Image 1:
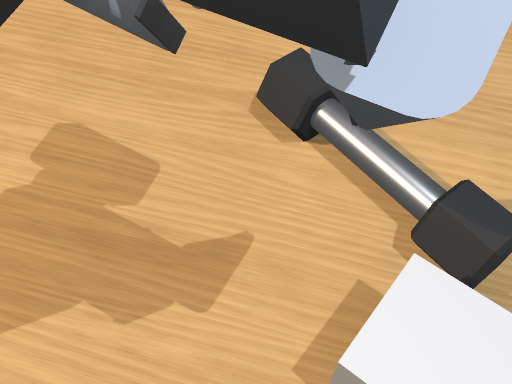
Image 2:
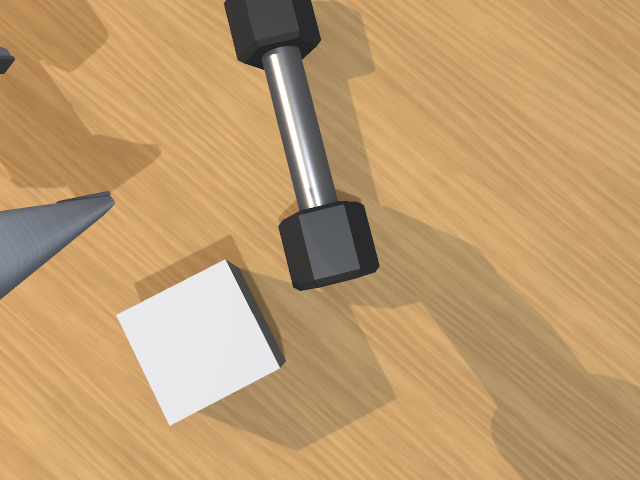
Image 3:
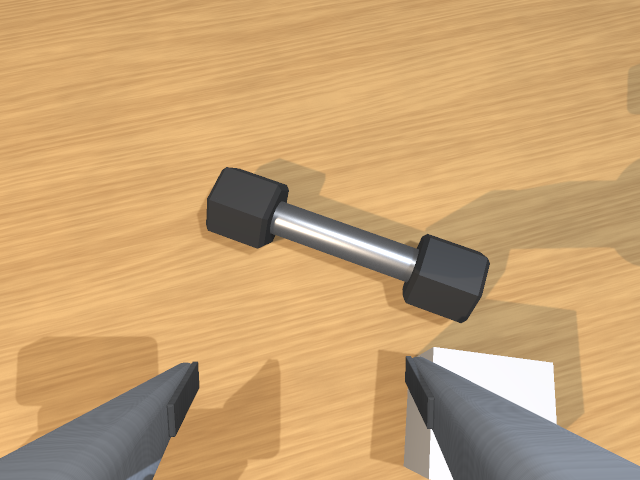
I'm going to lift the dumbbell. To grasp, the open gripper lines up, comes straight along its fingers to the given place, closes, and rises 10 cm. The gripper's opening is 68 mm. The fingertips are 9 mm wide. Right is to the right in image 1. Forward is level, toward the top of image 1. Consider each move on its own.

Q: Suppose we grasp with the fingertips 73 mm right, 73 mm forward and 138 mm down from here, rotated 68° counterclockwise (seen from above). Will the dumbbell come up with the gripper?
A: Yes.

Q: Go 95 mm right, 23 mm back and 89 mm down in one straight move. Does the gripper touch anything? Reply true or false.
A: false

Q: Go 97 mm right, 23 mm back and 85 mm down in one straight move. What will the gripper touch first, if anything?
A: Nothing
